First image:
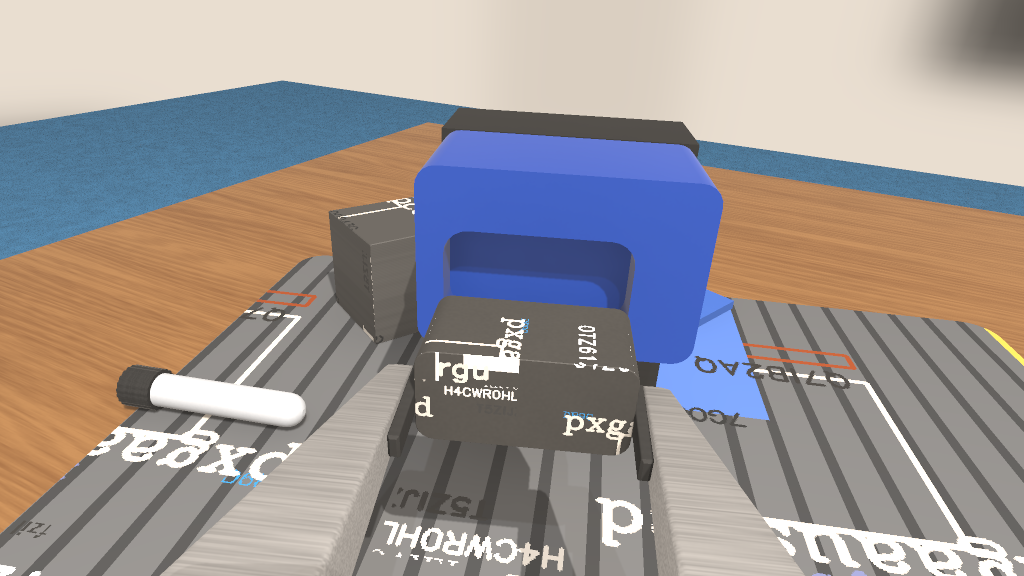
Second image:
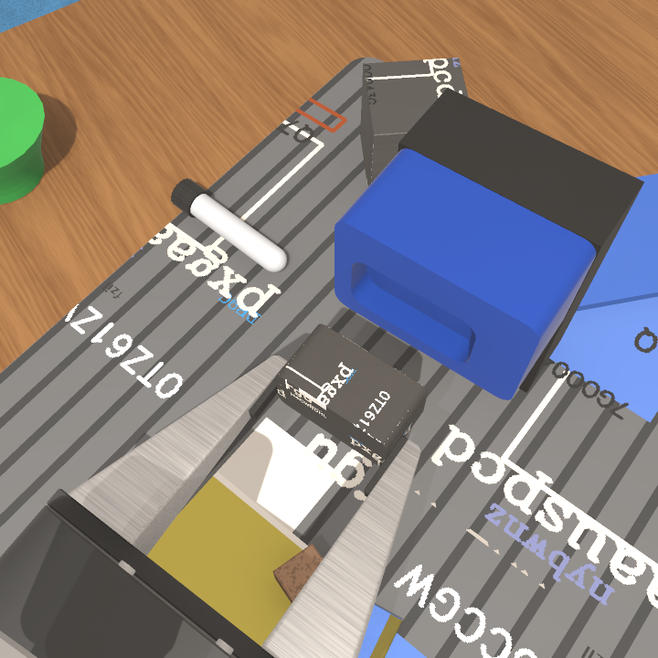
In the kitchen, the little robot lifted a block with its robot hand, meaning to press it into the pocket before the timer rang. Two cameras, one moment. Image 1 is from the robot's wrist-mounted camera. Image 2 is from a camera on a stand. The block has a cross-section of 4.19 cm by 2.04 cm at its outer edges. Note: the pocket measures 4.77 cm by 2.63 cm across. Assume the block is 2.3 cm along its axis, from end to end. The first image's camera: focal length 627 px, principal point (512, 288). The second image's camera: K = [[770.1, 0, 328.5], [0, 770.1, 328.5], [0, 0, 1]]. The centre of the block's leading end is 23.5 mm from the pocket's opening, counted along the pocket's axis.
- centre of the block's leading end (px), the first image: (530, 342)
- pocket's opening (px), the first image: (536, 284)
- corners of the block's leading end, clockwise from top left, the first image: (437, 293), (632, 309), (620, 388), (437, 372)
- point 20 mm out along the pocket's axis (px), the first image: (532, 324)
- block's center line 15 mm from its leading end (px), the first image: (526, 381)
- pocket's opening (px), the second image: (410, 313)
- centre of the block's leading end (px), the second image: (370, 368)
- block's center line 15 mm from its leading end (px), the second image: (344, 403)
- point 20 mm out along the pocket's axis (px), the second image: (376, 356)
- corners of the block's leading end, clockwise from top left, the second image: (317, 320), (429, 388), (422, 415), (318, 350)
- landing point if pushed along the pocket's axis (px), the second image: (409, 317)
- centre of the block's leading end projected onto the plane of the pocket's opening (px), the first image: (536, 294)
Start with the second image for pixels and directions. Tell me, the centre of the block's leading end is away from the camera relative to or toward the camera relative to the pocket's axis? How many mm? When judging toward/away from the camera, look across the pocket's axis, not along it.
away, 3 mm
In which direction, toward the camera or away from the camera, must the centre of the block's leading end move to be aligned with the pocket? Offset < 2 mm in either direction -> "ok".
toward
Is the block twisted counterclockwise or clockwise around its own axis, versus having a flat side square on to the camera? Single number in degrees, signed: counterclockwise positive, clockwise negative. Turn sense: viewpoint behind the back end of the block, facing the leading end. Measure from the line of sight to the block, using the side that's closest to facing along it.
14
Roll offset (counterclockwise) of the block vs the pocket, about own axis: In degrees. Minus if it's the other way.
0
